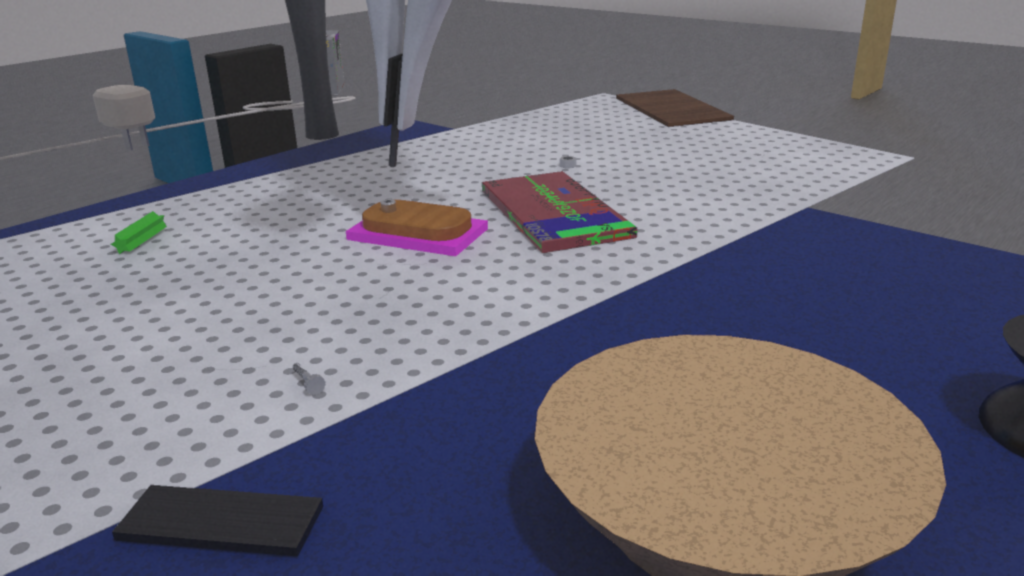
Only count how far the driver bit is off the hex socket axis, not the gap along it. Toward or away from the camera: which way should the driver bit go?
Away from the camera

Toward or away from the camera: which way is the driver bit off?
Toward the camera

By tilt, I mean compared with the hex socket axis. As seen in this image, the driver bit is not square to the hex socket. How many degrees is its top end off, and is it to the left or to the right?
9 degrees, to the right

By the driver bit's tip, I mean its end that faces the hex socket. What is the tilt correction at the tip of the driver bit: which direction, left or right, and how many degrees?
Right, 9°

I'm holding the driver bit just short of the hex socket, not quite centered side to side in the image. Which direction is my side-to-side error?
Rightward.

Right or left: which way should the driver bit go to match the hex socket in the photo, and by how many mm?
Left, 4 mm

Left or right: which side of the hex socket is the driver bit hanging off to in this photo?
right
